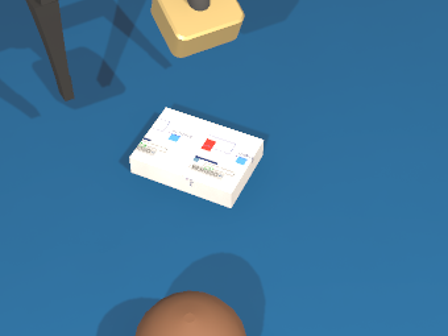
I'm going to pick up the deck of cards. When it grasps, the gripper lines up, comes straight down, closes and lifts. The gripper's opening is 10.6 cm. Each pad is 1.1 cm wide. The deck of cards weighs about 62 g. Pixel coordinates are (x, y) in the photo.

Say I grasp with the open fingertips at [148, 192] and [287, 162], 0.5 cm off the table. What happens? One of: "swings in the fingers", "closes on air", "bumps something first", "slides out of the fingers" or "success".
slides out of the fingers
